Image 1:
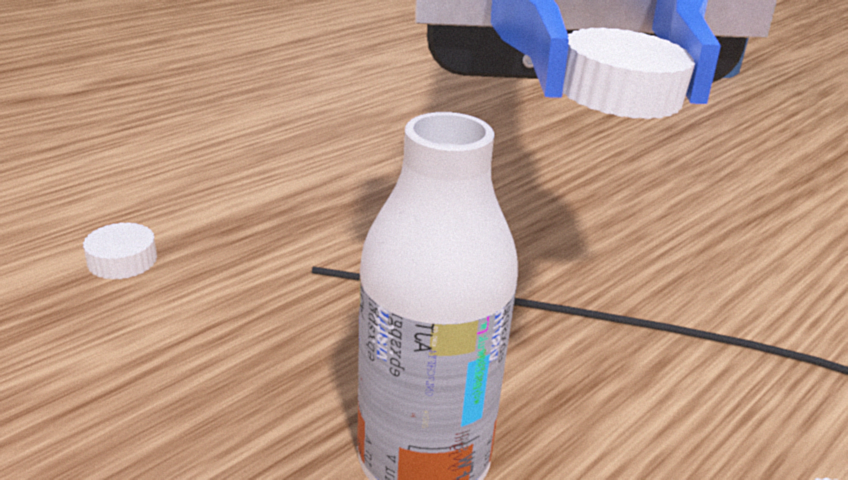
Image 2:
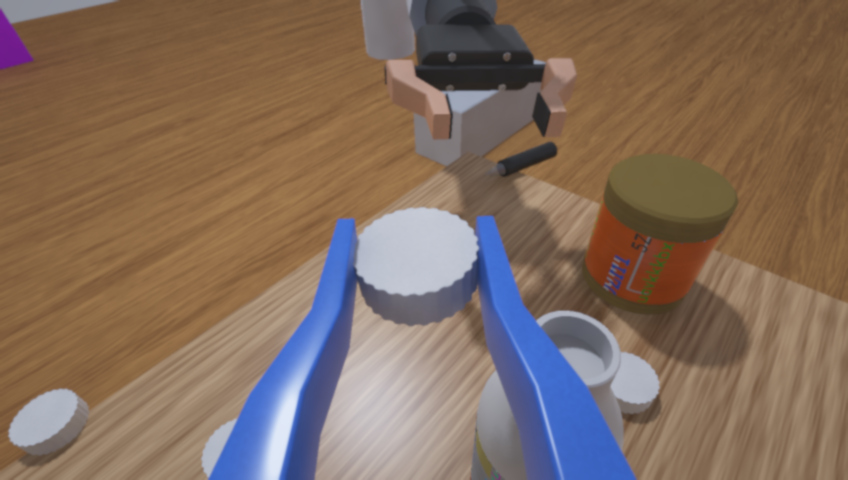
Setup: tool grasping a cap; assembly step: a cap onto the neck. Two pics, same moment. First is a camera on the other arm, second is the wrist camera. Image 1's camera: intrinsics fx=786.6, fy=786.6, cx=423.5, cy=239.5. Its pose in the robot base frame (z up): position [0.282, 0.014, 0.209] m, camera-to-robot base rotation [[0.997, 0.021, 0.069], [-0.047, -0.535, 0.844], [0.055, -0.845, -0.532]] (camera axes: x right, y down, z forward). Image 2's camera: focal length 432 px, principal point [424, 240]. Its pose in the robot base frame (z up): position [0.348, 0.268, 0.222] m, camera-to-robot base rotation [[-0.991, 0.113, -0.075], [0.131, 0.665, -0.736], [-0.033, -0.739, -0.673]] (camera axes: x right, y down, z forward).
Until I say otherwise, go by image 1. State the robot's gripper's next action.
Swing the cap's top 3° left, pivoting on its leading end. Move the cap 41 mm left and 6 mm away from the camera. Then guide it straight on.
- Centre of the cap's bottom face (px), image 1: [618, 92]
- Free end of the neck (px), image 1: [449, 129]
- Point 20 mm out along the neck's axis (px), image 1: [455, 57]
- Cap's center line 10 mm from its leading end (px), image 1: [628, 53]
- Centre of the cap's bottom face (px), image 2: [418, 277]
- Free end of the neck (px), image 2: [573, 345]
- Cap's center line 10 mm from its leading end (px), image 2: [415, 249]
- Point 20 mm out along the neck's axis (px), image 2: [591, 296]
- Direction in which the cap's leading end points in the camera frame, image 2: [0.08, 0.74, 0.67]
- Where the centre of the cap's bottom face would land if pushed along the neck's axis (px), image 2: [421, 320]
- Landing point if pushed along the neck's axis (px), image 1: [606, 157]
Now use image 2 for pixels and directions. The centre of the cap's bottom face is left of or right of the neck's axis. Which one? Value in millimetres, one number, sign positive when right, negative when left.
-42
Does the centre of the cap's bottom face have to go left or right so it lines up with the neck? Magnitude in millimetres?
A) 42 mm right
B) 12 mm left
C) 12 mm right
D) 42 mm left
A
